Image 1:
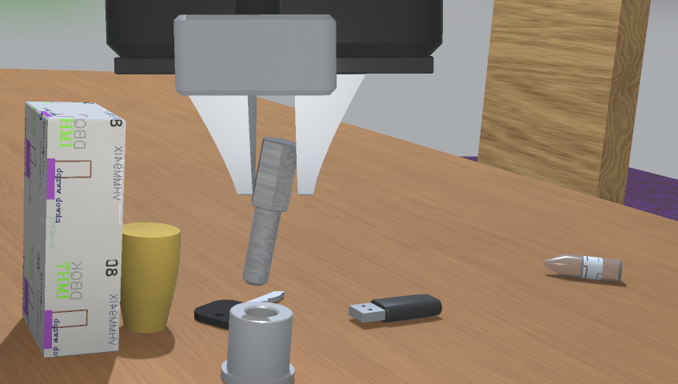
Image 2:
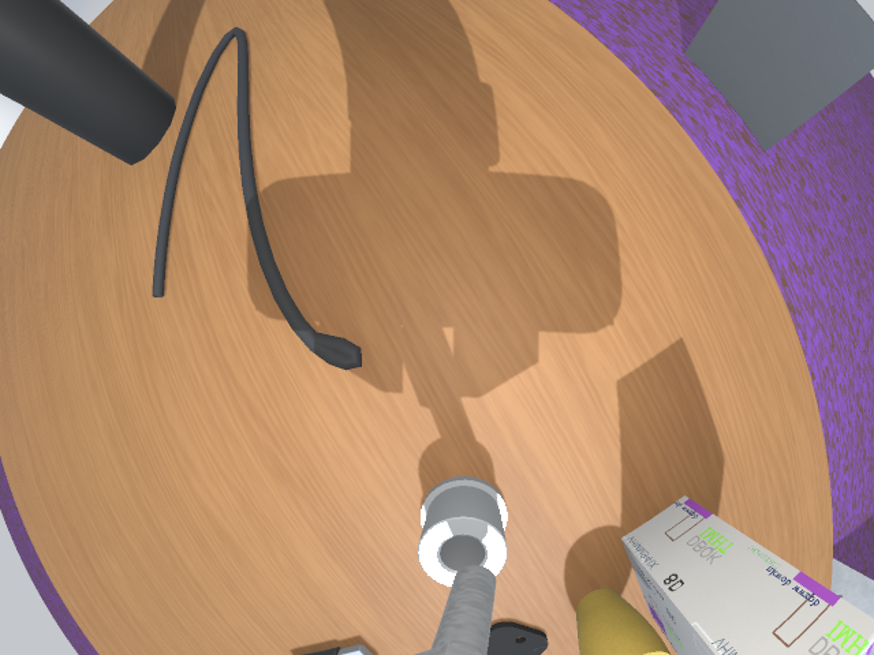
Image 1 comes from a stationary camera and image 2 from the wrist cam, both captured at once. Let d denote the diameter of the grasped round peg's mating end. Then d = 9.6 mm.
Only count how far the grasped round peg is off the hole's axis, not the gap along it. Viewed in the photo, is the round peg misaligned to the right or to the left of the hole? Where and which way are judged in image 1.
Left
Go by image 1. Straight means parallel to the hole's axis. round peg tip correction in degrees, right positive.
7
